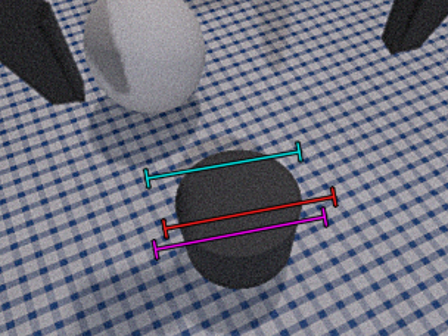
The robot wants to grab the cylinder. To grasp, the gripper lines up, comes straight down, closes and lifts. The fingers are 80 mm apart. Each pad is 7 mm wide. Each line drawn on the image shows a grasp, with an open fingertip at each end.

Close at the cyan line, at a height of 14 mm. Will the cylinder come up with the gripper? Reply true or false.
false
